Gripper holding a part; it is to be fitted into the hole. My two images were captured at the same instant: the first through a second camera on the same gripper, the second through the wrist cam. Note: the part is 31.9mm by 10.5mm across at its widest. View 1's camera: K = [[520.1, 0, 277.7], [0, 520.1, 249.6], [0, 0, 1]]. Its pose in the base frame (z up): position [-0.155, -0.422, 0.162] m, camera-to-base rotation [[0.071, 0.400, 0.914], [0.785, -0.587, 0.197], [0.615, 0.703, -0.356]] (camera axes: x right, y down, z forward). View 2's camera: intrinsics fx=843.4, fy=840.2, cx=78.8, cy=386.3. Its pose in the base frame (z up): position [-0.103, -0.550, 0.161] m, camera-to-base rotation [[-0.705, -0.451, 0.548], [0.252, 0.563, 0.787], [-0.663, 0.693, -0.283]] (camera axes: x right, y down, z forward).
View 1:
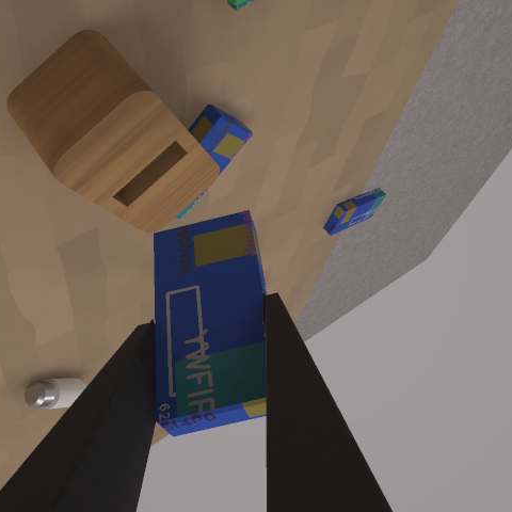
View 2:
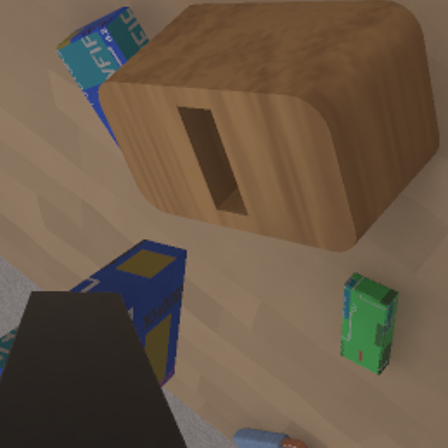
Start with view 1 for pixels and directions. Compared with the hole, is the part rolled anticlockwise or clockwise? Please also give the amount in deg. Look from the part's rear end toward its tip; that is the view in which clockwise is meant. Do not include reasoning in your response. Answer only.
12.8 deg clockwise

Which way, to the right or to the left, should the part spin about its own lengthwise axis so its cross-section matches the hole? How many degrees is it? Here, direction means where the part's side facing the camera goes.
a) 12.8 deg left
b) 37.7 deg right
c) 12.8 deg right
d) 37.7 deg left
a

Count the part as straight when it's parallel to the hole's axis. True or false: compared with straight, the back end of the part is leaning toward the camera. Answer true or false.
true

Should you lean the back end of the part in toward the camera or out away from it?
away

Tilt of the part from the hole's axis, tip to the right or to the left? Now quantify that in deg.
25.0 deg right

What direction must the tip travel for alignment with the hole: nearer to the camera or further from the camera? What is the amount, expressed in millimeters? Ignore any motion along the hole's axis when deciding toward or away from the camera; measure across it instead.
18.9 mm further

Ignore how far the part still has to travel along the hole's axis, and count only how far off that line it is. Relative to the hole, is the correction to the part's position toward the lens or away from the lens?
Away from the lens
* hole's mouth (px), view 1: (150, 174)
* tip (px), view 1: (205, 229)
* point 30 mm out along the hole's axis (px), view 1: (193, 226)
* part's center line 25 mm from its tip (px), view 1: (211, 291)
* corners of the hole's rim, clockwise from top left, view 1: (112, 197), (175, 140), (187, 153), (127, 207)
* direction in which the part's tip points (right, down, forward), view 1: [-0.16, -0.78, 0.61]
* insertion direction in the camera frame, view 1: [-0.62, -0.70, 0.36]
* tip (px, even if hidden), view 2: (161, 307)
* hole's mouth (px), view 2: (213, 162)
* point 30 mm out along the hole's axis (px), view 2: (138, 237)
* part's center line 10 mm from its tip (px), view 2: (141, 324)
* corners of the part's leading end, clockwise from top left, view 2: (149, 242), (184, 251), (172, 368), (140, 358)
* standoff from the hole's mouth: 44.1 mm
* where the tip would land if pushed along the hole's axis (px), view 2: (275, 188)
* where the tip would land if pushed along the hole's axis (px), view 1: (136, 145)

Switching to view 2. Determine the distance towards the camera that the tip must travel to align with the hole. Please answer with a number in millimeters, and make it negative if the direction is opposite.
-11.0

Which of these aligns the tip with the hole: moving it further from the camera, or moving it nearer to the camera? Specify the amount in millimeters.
11.0 mm further
